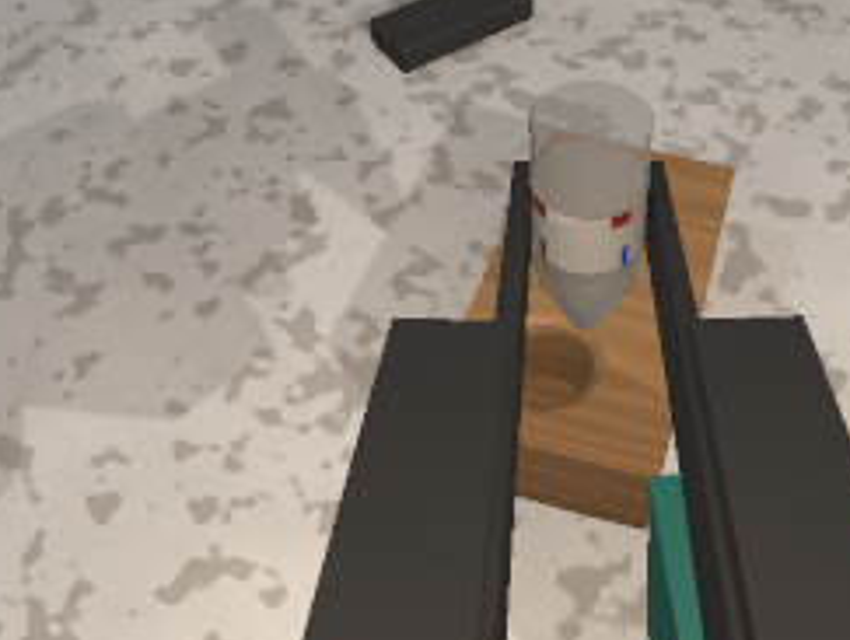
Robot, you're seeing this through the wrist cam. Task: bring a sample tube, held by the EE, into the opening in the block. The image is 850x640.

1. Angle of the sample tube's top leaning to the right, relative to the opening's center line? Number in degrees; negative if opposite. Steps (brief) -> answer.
Tip at [586, 322]
30 mm back along its center line: [588, 210]
If it were straight, that would be at [595, 217]
The difference has a component of 6.6 px to the left
At about 6.06 px/mm, that's 6.6 / 6.06 = 1.1 mm
Its top leans asin(1.1 / 30) = 2° that way, so its tip points to the right
Final answer: -2

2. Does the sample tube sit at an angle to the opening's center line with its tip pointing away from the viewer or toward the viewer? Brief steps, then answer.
If it were straight, the sample tube would be seen about 35° from end-on
It's seen about 38° from end-on
Its top leans 38 - 35 = 3° away from the viewer, so its tip points toward the viewer
Final answer: toward
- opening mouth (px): [544, 359]
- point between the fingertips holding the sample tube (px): [588, 196]
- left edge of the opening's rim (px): [495, 356]
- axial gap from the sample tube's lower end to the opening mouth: 13.7 mm
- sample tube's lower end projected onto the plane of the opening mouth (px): [582, 361]
